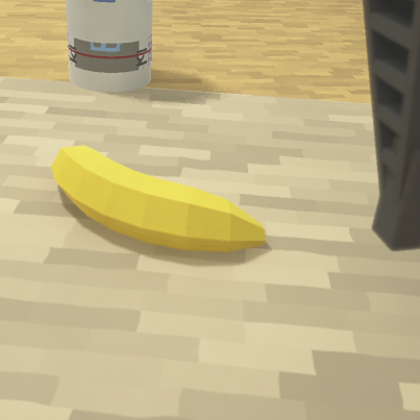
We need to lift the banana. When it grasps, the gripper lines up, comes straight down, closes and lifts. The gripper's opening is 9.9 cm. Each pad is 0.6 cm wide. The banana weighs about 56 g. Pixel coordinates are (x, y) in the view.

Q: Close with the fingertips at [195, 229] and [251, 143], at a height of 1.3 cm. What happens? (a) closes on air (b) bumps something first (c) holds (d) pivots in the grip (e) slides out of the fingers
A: b
